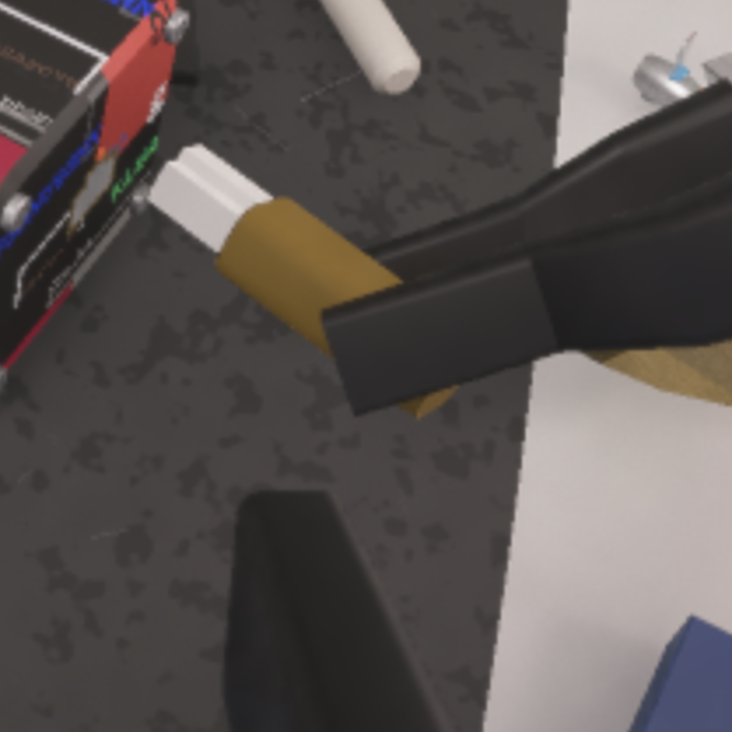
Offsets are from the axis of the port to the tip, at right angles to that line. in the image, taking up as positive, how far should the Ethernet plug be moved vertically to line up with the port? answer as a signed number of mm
-8 mm
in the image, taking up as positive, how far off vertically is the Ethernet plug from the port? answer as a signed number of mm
+8 mm
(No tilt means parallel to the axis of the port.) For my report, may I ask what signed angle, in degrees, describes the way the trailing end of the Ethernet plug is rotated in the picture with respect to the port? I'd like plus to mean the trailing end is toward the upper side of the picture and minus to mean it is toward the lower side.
-9.4°
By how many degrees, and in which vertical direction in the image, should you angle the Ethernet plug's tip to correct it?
9.4° down
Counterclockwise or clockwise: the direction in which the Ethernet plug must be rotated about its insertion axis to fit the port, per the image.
counterclockwise
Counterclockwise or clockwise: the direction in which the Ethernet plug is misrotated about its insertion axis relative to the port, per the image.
clockwise
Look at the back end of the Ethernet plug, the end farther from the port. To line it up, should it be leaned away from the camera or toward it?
Away
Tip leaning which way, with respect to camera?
Away from the camera.
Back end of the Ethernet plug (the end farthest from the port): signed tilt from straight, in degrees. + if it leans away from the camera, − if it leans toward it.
-8.7°
